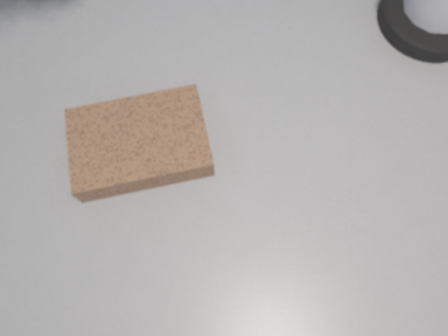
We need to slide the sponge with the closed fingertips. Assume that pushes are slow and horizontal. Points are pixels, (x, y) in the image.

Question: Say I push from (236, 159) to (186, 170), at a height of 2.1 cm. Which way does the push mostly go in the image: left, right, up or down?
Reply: left

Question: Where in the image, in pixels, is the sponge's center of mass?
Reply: (139, 142)

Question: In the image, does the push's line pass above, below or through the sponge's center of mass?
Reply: Below it

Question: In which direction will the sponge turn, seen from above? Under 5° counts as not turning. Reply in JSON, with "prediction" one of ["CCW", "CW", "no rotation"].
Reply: {"prediction": "CW"}
